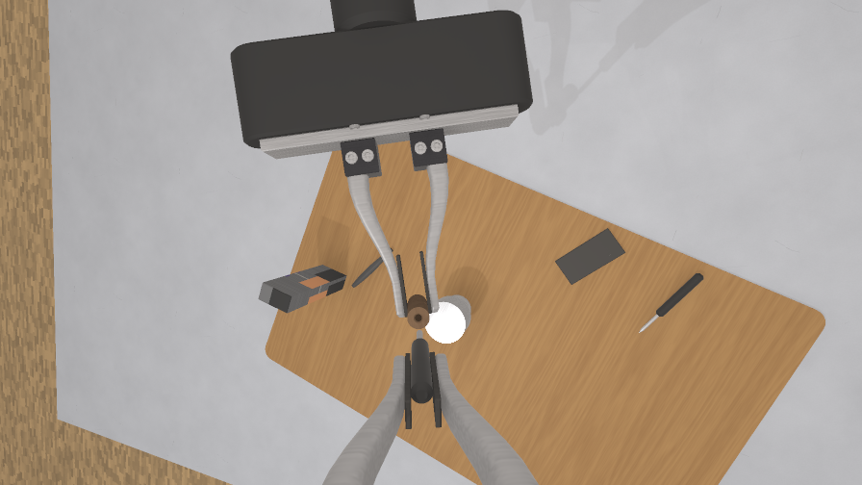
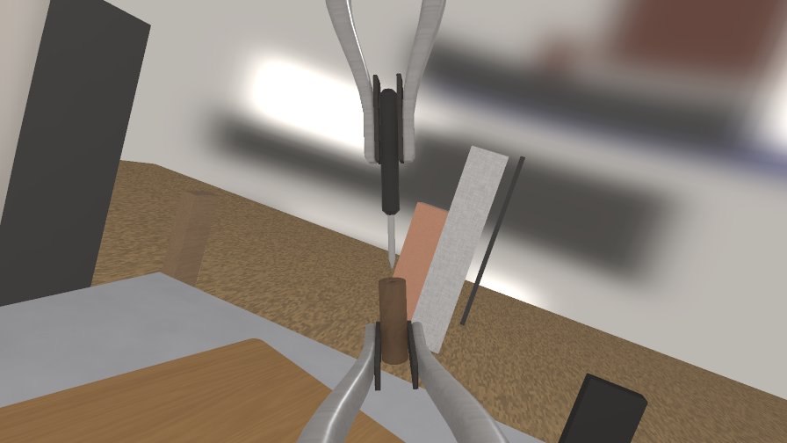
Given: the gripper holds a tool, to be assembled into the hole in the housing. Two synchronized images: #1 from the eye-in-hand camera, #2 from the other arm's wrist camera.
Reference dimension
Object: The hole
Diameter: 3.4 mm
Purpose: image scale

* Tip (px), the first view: [419, 330]
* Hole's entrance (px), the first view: [418, 318]
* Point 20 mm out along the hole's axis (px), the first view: [419, 330]
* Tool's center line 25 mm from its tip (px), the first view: [420, 348]
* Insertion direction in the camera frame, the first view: [-0.05, -0.07, 1.00]
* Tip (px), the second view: [392, 268]
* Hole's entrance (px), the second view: [392, 281]
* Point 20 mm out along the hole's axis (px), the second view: [390, 228]
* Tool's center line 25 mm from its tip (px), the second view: [390, 204]
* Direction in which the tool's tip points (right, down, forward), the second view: [0.02, 0.99, 0.12]
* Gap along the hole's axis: 4 mm
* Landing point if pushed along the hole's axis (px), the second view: [392, 277]
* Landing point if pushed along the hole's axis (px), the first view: [419, 328]
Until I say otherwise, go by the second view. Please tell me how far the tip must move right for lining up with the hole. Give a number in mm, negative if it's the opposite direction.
0
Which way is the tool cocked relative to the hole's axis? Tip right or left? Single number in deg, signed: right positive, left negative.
-0.7
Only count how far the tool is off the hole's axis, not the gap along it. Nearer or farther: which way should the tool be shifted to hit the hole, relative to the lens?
Nearer
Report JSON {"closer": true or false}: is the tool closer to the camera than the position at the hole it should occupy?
{"closer": false}
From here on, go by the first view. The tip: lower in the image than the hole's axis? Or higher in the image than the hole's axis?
Lower
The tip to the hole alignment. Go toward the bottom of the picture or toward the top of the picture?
Up
